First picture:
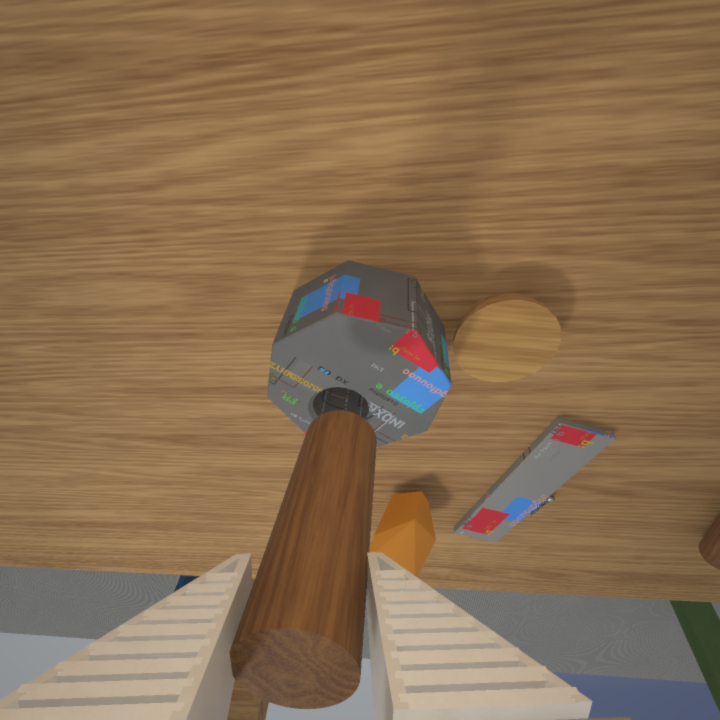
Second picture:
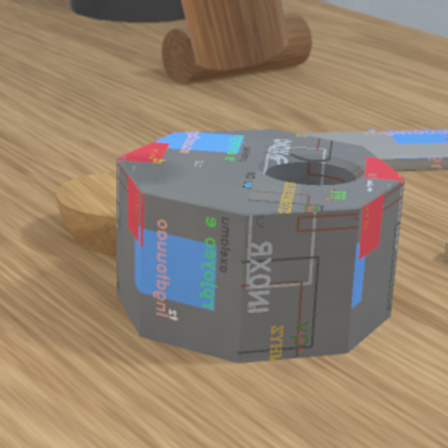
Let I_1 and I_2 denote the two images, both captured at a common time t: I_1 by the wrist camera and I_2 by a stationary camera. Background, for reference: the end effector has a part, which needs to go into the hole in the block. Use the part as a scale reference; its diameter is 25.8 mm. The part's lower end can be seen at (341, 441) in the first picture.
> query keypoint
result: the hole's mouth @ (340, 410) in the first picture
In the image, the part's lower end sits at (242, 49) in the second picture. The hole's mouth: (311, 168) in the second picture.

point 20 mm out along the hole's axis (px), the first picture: (334, 445)
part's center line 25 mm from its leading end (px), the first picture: (331, 488)
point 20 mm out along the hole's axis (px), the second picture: (315, 100)
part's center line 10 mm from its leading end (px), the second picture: (234, 14)
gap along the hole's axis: 0.0344 m
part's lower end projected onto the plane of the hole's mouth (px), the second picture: (236, 172)
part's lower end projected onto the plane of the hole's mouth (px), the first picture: (350, 376)
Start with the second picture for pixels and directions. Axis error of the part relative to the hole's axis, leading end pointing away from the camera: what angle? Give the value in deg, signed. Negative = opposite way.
+8.6
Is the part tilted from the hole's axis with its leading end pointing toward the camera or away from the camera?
away
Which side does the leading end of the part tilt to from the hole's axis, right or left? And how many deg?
right, 14.0°
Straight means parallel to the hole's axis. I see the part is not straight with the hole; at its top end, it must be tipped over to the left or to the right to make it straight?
It must be tipped to the right.
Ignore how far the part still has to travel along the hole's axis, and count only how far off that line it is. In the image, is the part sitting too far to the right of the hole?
No
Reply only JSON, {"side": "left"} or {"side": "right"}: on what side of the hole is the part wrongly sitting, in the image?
{"side": "left"}
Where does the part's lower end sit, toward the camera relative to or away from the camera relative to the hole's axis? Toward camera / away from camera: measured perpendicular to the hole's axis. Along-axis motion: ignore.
toward
